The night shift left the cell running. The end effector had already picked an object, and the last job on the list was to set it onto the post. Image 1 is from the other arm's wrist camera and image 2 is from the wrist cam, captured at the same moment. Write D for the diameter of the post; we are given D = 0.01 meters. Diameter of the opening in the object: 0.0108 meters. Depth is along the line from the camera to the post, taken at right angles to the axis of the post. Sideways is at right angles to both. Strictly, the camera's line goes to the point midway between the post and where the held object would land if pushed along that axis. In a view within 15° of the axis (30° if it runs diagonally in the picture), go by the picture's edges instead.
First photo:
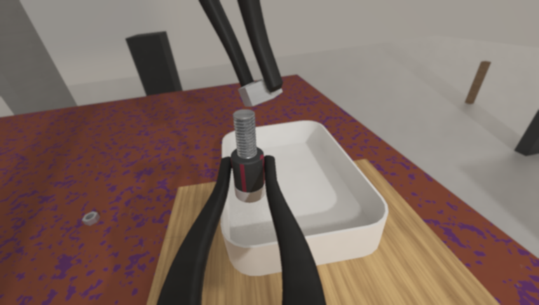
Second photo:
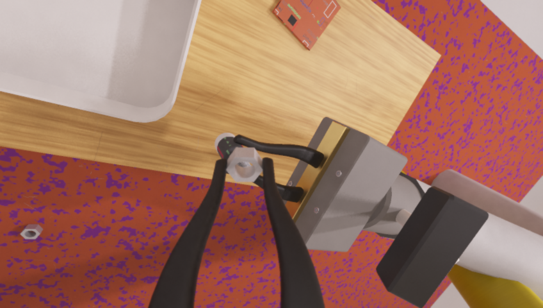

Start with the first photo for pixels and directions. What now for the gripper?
Swing the object's back end 19 deg right and 14 deg towards the camera, pivoting on its leading end. Shift the object 9 mm left and 6 mm towards the camera. Then guide it straight on.
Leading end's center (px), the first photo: (263, 99)
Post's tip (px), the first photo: (243, 113)
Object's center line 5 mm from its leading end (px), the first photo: (259, 89)
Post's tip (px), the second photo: (246, 174)
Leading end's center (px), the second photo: (245, 159)
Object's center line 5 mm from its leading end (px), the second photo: (244, 165)
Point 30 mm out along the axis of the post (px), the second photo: (267, 205)
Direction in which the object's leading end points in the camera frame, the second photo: [-0.03, -0.58, 0.81]
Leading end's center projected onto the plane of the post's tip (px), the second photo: (243, 156)
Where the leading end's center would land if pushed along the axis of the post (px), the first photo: (263, 106)
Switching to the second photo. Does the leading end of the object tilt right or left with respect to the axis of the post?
Right
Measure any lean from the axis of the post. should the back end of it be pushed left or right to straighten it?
right
